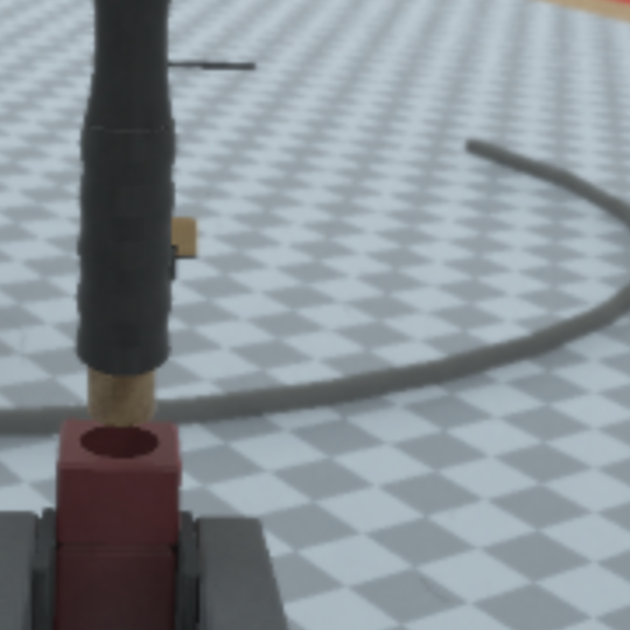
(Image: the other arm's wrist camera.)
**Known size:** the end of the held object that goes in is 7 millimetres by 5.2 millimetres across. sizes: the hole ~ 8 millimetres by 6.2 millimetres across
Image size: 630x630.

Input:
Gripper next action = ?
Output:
It's lined up and straight, so guide it straight in.
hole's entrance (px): [119, 441]
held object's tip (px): [120, 412]
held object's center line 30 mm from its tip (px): [131, 23]
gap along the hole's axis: 2.4 mm
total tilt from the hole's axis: 0 degrees
